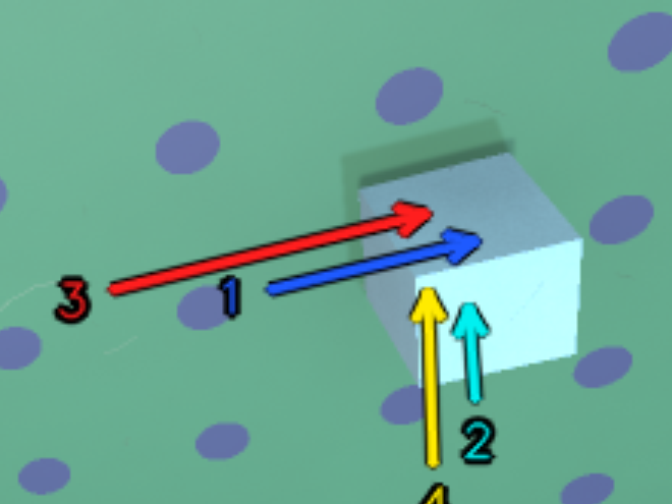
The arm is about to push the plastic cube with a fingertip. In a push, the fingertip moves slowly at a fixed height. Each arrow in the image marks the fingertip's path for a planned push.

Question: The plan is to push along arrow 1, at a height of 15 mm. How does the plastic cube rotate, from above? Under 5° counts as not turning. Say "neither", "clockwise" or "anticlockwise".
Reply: clockwise
